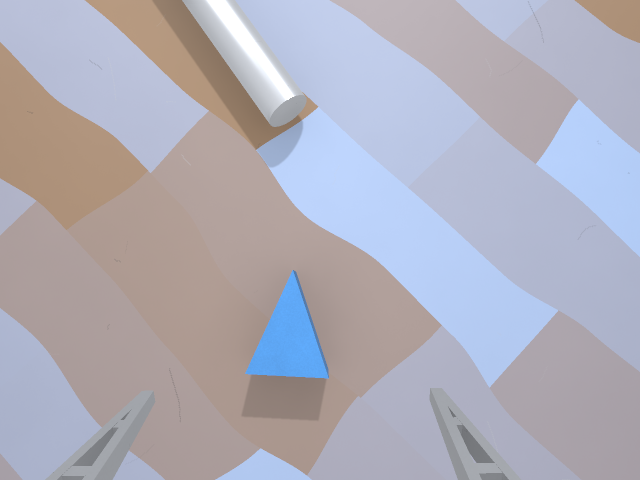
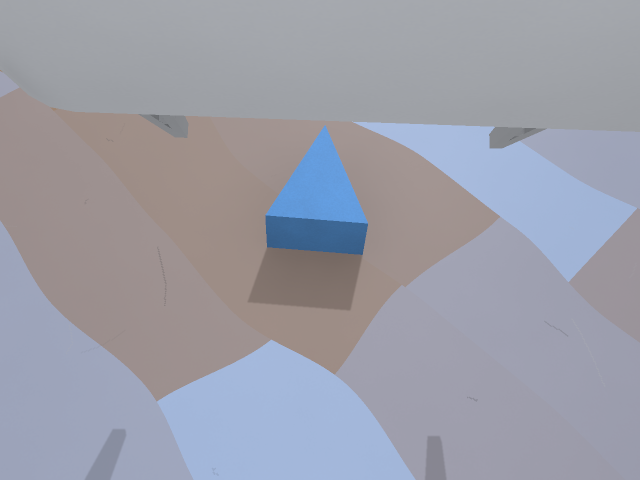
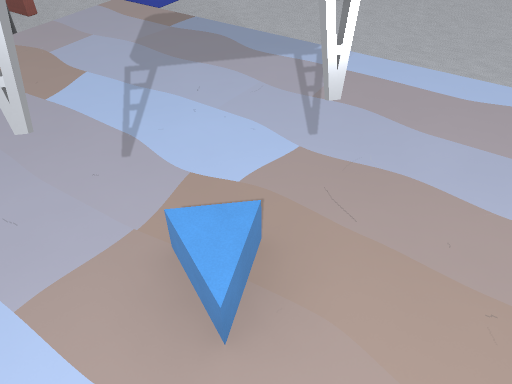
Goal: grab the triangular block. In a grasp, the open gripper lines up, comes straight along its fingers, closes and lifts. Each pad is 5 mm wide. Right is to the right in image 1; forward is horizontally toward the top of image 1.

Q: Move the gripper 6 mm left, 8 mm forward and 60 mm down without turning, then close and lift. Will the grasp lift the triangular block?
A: Yes
